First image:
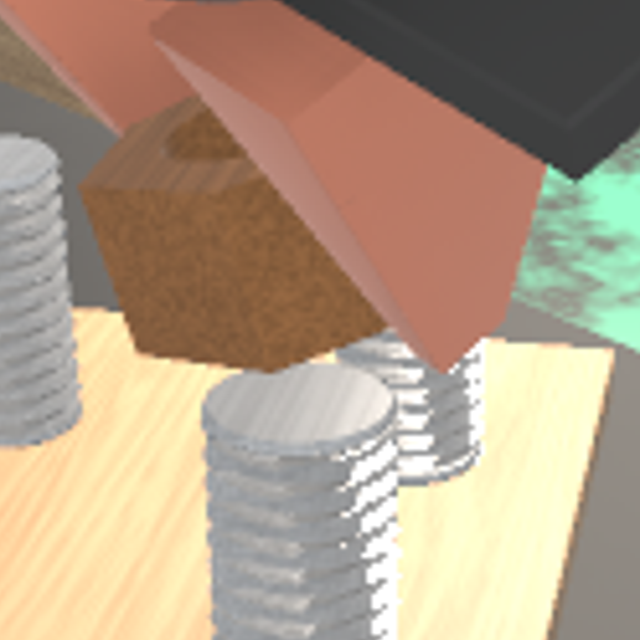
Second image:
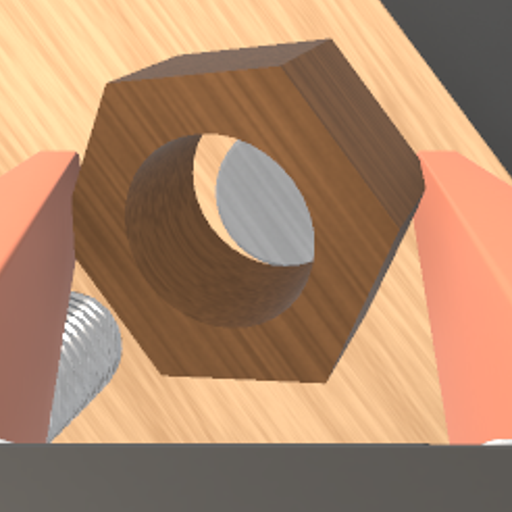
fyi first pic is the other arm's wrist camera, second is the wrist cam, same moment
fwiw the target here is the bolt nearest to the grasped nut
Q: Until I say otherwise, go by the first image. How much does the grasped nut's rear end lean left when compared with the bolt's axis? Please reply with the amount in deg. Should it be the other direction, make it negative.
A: 14
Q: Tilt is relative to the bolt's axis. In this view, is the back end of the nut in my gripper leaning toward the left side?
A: Yes
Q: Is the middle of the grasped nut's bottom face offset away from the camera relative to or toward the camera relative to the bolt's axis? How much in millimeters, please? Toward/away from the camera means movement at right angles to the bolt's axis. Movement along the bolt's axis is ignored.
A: Away, 2 mm
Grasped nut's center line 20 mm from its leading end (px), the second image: (217, 232)
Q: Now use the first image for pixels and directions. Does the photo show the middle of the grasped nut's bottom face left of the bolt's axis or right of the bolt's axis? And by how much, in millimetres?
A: Right, 3 mm
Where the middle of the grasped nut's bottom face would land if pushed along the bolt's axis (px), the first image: (320, 390)
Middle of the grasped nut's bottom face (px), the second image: (273, 183)
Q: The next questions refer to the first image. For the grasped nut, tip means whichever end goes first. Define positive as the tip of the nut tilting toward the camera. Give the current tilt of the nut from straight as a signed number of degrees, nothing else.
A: 2
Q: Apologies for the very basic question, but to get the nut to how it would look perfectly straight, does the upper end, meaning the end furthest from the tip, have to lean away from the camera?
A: No
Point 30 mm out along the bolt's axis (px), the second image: (252, 230)
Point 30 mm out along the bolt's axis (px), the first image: (293, 148)
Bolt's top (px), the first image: (299, 399)
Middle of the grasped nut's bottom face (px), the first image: (318, 288)
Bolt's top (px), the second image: (287, 194)
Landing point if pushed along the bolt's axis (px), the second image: (286, 172)
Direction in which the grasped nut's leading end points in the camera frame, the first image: [0.27, 0.80, 0.53]
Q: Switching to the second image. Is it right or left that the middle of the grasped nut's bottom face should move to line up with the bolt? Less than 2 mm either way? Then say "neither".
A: neither
